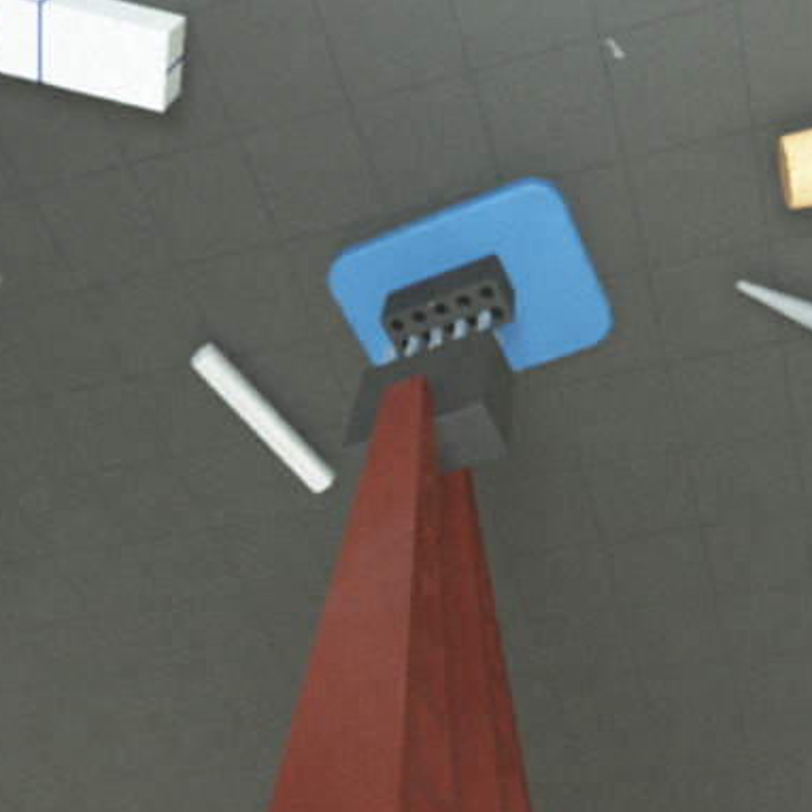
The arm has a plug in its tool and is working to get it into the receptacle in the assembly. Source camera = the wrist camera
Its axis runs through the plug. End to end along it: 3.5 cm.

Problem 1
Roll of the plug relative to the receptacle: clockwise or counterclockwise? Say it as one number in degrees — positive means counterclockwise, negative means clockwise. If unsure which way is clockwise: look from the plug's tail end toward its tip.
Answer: 0
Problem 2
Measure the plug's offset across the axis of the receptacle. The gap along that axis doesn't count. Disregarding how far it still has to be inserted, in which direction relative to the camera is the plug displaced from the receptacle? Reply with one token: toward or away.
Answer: toward
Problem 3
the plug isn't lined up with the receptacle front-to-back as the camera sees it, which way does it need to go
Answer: back, away from the camera
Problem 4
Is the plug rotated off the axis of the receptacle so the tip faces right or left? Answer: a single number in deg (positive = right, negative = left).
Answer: 0
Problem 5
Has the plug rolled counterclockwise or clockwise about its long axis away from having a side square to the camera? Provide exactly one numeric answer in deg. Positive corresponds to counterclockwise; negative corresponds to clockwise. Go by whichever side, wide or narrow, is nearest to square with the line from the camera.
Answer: 33
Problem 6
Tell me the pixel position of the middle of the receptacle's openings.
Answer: (446, 320)
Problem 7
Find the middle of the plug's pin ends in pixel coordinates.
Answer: (443, 343)
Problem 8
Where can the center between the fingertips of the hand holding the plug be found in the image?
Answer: (427, 421)
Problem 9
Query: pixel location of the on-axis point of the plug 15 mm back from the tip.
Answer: (435, 386)
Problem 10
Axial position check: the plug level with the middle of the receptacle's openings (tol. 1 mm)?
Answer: no
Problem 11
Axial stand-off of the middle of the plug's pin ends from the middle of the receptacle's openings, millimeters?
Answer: 11 mm
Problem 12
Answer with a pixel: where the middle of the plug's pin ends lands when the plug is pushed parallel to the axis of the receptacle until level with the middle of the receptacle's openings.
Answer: (447, 314)
